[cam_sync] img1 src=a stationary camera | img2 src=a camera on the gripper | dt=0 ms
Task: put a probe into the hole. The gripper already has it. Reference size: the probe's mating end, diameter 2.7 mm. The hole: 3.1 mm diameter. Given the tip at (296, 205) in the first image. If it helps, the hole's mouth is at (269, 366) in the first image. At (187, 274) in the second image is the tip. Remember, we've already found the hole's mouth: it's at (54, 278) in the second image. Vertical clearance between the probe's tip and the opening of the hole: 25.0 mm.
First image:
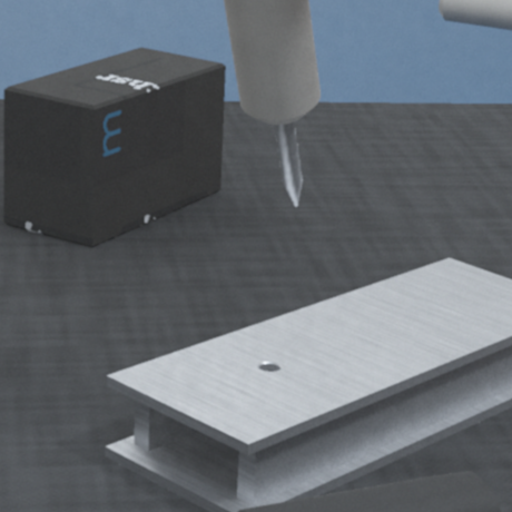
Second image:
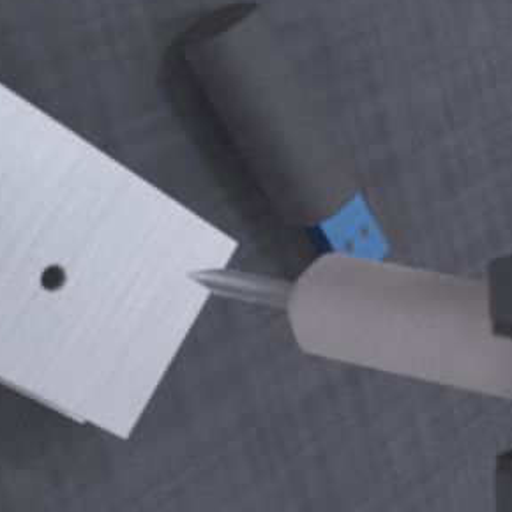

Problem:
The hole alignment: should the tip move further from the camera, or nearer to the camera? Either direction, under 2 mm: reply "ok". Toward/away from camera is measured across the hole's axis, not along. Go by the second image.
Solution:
ok
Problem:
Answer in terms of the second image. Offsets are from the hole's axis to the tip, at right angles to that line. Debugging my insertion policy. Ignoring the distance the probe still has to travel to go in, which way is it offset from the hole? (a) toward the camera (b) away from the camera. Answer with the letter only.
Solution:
b
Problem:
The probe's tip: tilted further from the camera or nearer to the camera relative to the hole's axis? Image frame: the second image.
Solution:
nearer
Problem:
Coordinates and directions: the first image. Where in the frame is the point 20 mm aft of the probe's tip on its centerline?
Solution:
(278, 80)
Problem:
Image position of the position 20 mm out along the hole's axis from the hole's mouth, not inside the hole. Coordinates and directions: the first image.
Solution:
(276, 232)
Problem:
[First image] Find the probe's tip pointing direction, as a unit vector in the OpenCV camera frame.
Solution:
[0.10, 0.79, 0.61]
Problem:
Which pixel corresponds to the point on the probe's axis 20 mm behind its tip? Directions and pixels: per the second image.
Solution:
(345, 307)
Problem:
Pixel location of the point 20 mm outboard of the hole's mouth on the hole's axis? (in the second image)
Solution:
(141, 297)
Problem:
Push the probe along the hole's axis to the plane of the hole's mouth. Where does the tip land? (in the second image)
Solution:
(74, 252)
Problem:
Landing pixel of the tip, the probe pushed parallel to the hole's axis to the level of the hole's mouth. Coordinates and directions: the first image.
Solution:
(286, 375)
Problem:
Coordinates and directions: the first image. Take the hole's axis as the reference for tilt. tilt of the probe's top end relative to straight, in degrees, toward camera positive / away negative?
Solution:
+19°
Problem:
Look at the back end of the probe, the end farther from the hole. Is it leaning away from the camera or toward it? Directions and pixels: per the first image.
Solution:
Toward it
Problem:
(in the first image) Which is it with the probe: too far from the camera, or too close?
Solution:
Too close to the camera, 2.8 mm.
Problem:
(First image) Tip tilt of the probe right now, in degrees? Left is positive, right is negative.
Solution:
-9°
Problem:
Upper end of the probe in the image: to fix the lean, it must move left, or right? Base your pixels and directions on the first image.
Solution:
right
